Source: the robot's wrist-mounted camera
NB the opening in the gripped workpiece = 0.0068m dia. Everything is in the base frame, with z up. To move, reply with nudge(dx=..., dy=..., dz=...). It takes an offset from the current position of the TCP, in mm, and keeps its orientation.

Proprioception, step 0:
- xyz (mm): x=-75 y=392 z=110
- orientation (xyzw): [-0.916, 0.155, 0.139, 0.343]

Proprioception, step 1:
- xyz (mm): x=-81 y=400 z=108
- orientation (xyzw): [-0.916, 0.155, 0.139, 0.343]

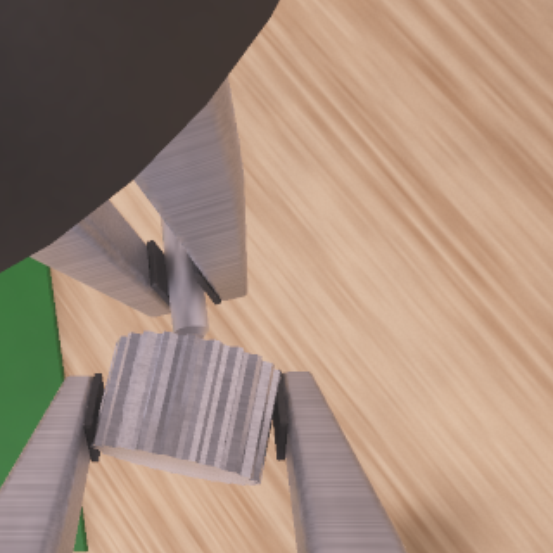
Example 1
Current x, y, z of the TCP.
x=-81 y=400 z=108
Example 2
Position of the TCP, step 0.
x=-75 y=392 z=110
